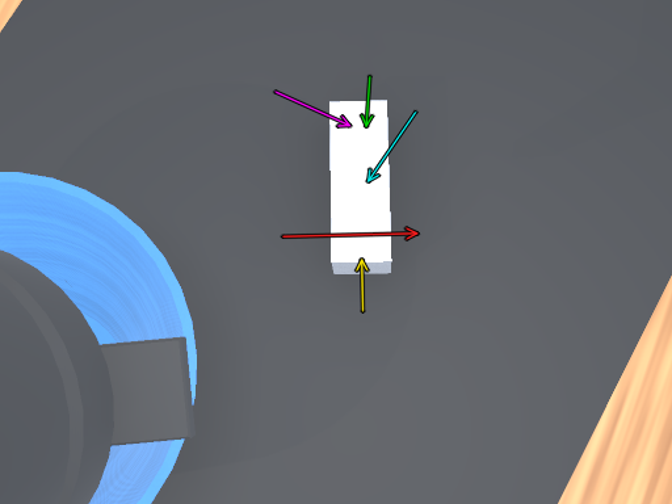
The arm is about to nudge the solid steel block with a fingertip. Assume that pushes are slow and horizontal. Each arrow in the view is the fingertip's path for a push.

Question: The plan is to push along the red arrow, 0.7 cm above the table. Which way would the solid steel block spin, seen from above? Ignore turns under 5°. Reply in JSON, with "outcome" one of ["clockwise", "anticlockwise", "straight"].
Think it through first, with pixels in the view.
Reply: The push goes from (282, 236) to (417, 233).
In the view, it goes mostly right.
The center of mass is at (360, 187).
The push's line passes below the center of mass.
Pushing right, below the center of mass, turns it counterclockwise.
Answer: {"outcome": "anticlockwise"}
